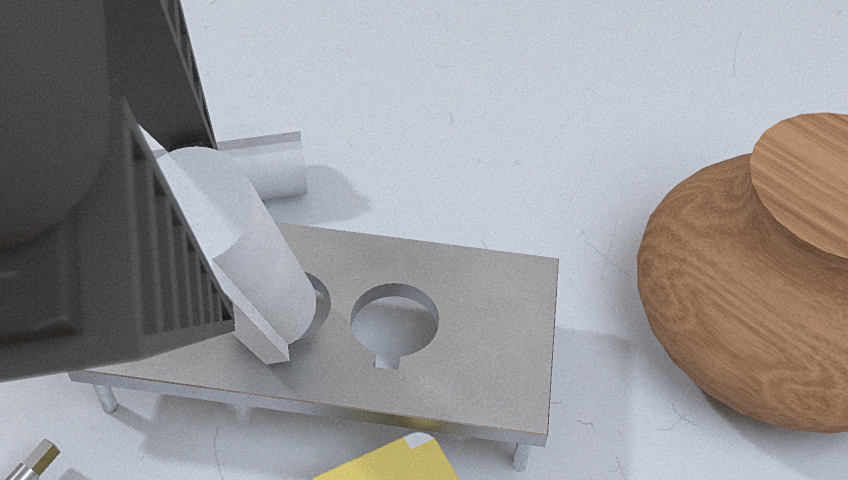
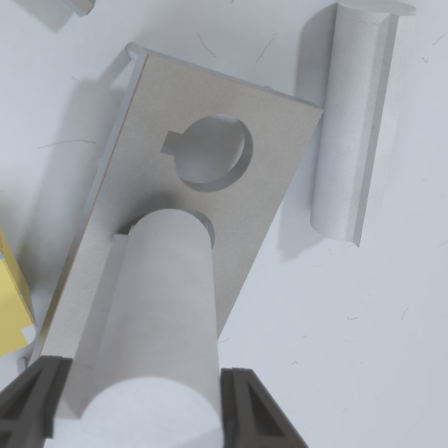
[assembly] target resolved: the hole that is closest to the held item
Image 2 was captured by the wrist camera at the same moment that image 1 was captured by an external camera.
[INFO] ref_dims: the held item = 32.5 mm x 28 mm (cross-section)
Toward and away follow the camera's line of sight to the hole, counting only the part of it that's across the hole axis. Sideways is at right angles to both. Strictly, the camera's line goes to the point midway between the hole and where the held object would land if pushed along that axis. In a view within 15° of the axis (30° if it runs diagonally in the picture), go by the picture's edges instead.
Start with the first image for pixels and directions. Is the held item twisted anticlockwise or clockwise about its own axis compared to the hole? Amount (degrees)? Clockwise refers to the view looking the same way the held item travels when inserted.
16° anticlockwise
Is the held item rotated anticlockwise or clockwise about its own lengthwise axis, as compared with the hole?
anticlockwise
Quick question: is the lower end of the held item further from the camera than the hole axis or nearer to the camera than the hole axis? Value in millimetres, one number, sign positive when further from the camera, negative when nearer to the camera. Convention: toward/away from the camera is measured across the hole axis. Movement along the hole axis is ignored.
-6
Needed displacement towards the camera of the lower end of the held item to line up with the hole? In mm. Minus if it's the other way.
-6
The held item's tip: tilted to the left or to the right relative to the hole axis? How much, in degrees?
9° right
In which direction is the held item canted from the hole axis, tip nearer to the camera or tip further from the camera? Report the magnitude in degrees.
20° further
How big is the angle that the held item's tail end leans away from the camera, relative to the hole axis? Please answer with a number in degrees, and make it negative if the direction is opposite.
-20
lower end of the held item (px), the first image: (271, 304)
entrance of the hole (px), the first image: (286, 304)
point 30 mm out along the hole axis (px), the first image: (279, 246)
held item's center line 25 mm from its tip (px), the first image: (254, 284)
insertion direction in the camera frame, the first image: [-0.04, 0.63, 0.78]
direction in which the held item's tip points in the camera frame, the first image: [0.05, 0.31, 0.95]
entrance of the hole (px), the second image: (177, 244)
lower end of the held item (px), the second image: (169, 248)
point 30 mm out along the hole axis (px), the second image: (206, 293)
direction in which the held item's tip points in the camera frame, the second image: [-0.01, -0.28, 0.96]
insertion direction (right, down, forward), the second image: [-0.34, -0.42, 0.84]
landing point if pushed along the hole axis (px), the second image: (162, 234)
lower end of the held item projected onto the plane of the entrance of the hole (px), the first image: (273, 320)
